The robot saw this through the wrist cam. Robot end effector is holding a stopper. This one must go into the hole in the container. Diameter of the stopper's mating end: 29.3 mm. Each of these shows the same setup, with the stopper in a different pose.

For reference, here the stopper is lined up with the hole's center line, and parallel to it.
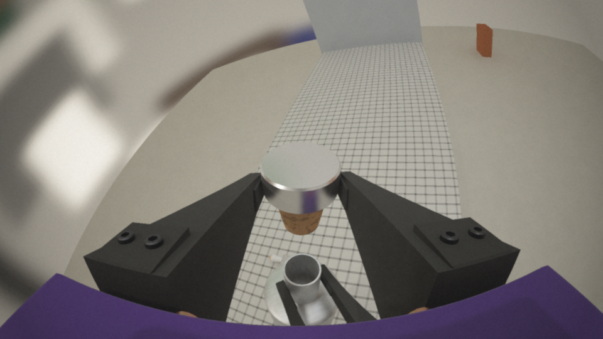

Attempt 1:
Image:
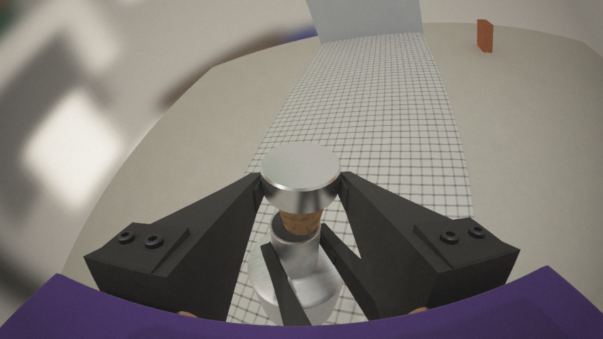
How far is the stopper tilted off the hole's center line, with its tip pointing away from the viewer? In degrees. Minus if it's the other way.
0

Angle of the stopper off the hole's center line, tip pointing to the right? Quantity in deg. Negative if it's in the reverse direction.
0

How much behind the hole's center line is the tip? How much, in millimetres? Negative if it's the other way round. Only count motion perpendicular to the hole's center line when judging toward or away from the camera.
+1

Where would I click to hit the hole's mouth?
(294, 223)

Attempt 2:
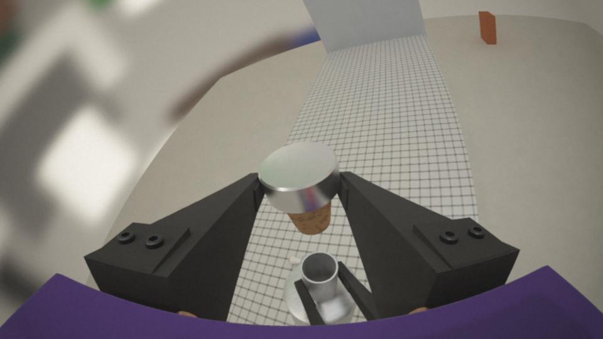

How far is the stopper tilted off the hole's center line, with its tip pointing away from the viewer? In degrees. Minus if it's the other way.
-1

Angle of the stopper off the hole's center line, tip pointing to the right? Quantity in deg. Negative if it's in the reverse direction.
+7

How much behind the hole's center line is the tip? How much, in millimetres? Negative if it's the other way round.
-4

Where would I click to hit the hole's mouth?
(319, 266)
